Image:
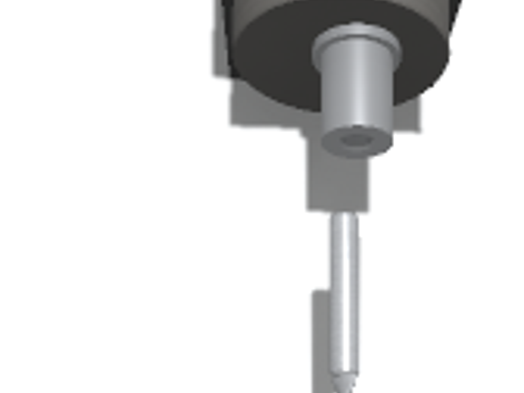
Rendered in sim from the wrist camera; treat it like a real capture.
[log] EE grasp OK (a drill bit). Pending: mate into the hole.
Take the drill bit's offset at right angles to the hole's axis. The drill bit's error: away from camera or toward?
Toward the camera.
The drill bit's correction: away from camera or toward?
Away from the camera.
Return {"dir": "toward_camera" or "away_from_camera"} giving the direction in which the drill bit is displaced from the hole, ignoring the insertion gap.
{"dir": "toward_camera"}
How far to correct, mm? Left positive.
-3 mm
